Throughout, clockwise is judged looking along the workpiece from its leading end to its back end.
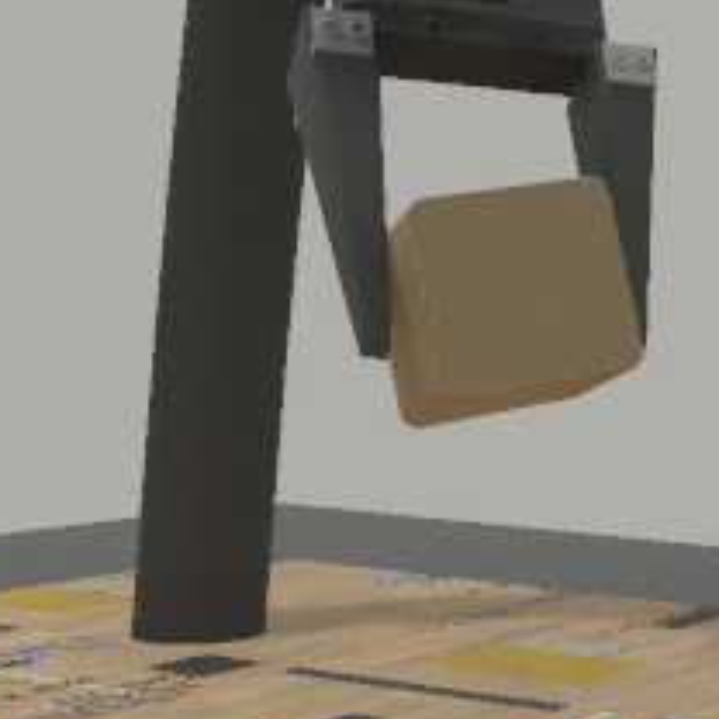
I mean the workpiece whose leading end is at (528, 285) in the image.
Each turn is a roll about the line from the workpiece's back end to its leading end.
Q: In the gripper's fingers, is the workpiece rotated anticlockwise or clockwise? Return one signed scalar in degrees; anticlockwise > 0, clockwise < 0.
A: 12
